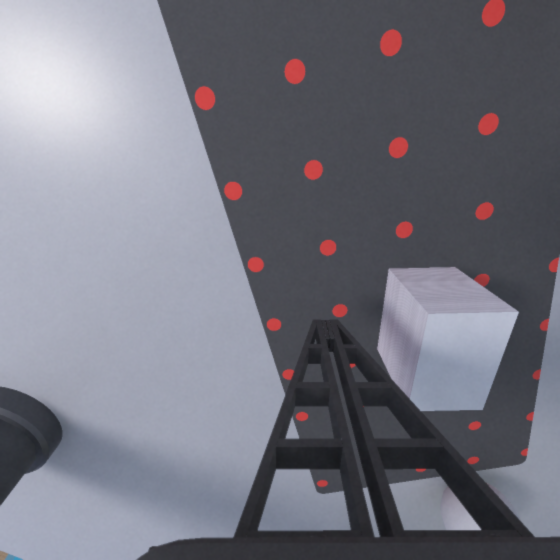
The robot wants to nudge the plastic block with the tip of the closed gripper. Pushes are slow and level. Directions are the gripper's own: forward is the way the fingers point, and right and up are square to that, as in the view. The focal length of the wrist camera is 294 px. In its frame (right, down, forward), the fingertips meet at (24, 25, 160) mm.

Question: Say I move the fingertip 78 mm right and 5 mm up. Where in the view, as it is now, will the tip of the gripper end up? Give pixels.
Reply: (470, 319)

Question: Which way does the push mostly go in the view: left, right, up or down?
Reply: right

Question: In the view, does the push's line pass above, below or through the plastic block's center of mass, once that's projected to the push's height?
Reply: Above it

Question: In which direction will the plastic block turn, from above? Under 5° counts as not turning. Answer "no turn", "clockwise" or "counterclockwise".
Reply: clockwise
